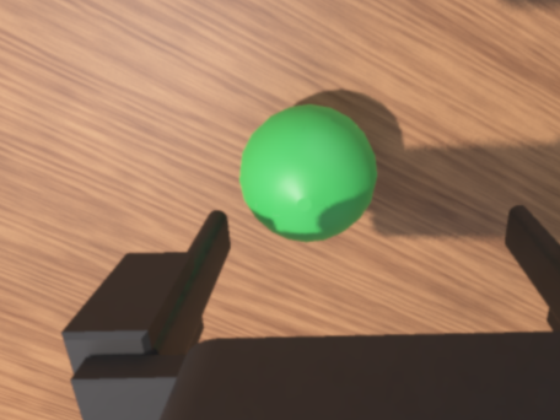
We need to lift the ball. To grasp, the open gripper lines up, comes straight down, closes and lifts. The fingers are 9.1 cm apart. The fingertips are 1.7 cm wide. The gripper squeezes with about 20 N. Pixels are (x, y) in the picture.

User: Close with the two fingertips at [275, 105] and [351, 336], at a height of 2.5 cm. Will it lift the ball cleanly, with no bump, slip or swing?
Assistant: Yes
